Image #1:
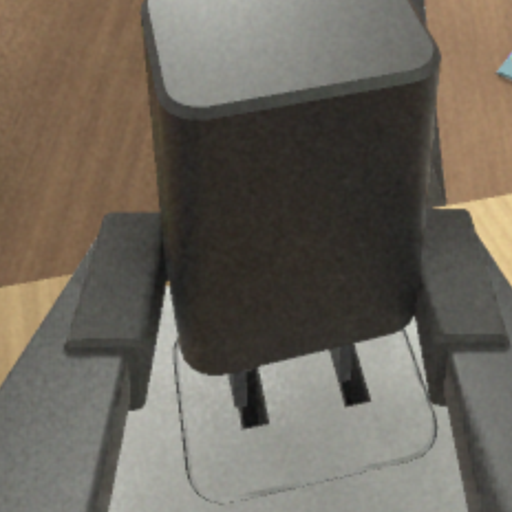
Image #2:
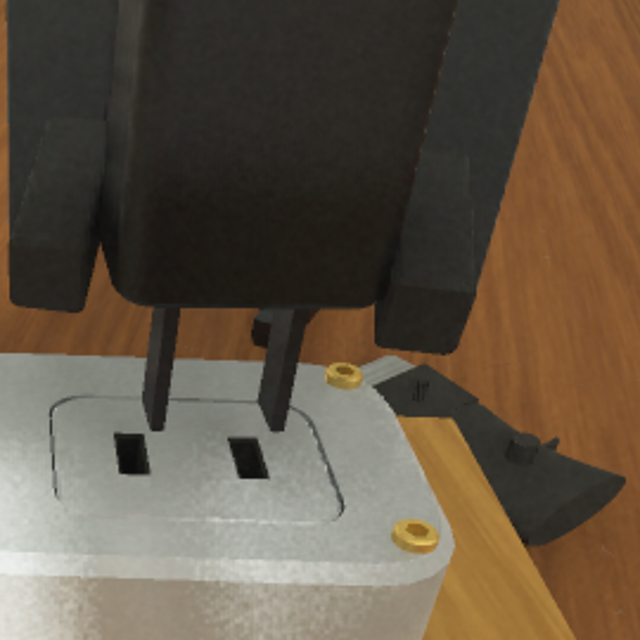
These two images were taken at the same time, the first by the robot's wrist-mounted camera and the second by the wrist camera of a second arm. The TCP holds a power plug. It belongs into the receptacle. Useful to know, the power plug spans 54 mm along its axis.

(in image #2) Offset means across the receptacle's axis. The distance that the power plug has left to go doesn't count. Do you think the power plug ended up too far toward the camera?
No

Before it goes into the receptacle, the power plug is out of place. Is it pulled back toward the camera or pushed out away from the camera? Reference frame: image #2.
Pushed out

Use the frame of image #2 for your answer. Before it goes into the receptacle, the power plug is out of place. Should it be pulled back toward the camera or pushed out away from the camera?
Pulled back

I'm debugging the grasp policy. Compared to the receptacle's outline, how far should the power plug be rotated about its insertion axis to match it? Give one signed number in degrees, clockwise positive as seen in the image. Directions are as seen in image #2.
2°

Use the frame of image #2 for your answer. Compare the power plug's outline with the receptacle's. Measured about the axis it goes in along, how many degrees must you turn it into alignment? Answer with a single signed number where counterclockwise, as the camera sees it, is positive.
-2 degrees

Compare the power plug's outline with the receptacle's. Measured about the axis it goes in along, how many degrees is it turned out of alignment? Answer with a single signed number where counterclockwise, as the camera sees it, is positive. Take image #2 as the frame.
+2 degrees

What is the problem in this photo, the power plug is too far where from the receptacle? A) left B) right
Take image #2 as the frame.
B

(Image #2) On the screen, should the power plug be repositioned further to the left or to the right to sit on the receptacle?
It should be repositioned further to the left.

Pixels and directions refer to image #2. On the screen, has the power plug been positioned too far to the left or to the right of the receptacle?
It has been positioned too far to the right.

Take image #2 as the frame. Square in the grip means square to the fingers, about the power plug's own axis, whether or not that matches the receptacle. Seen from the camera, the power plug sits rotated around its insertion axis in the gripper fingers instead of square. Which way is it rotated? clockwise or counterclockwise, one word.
counterclockwise
